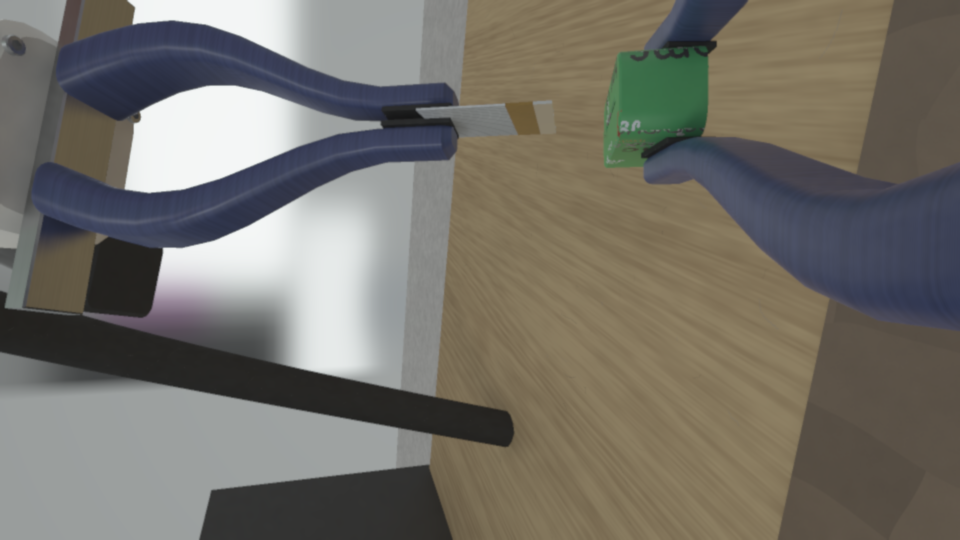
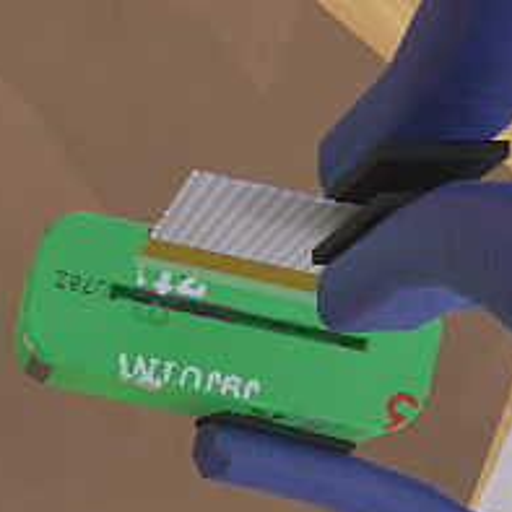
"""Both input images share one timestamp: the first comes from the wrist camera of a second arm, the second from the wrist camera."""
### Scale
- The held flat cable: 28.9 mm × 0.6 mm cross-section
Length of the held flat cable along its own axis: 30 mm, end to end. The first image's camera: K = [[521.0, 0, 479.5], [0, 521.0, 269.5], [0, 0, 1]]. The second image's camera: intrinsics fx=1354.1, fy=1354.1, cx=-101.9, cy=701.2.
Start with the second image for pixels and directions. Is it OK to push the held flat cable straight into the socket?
Yes. It's lined up and straight, so push it straight in.

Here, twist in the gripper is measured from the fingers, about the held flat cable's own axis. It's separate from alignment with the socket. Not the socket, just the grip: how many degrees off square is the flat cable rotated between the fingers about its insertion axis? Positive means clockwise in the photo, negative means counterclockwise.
13°
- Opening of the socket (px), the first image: (610, 116)
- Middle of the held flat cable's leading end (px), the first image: (554, 118)
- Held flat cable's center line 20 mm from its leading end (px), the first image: (471, 123)
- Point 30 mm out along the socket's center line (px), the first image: (483, 122)
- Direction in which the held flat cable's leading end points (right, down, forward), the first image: [0.99, 0.00, -0.17]
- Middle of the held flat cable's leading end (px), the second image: (269, 291)
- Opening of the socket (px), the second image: (239, 316)
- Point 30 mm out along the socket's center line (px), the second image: (319, 248)
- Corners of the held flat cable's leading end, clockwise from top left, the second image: (139, 259), (400, 316), (399, 322), (138, 265)
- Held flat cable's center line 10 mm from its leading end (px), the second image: (297, 268)
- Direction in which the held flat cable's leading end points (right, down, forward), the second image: [0.01, -0.08, 1.00]
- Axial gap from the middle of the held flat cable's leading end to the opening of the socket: 12.9 mm
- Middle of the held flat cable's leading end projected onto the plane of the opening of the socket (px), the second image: (239, 316)
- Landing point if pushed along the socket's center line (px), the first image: (610, 116)

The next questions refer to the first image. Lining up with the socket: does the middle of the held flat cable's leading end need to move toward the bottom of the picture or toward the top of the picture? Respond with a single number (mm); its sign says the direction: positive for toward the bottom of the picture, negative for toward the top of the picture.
0.0
